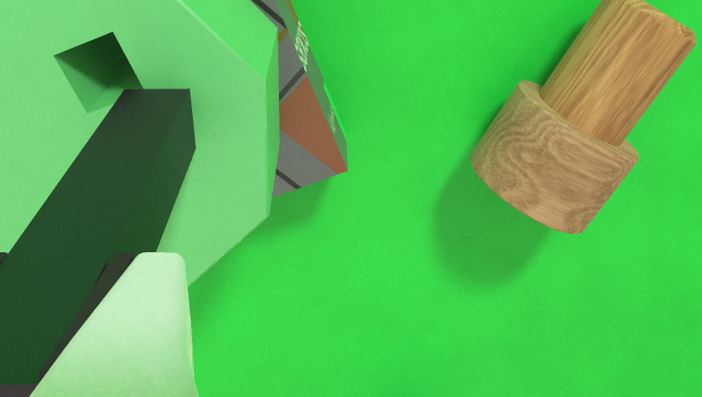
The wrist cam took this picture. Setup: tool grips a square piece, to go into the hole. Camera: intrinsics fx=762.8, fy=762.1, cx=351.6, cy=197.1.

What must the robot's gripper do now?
Twist the square piece 21 deg counterclockwise, as seen from its rear end. Shift the square piece 10.7 mm left and 8.1 mm up in the image. Then guide it straight in.
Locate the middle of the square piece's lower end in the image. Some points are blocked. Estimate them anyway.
x=161, y=119
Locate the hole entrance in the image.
x=99, y=73
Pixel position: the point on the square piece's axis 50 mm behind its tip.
x=84, y=264
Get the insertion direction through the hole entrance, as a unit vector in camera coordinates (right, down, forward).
[-0.03, -0.46, 0.89]
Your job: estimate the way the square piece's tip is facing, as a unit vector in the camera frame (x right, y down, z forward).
[-0.03, -0.46, 0.89]
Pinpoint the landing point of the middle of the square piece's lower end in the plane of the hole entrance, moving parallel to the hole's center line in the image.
x=163, y=114
